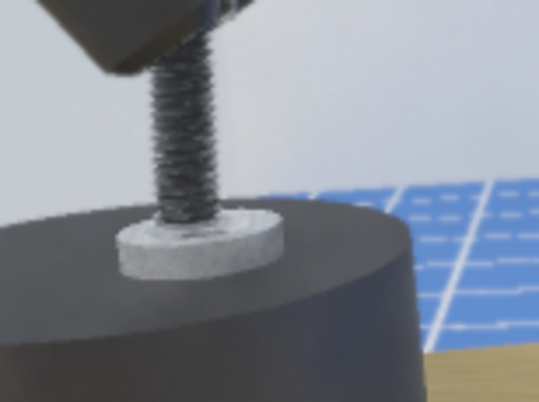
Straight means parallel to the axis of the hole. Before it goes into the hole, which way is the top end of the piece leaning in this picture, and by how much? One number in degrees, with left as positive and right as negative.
-4.1°
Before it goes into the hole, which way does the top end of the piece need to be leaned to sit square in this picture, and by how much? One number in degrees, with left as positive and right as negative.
4.1°
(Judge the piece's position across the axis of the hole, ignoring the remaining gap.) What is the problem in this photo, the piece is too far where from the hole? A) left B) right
A
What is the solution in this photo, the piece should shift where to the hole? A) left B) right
B
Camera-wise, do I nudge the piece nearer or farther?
farther
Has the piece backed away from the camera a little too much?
No
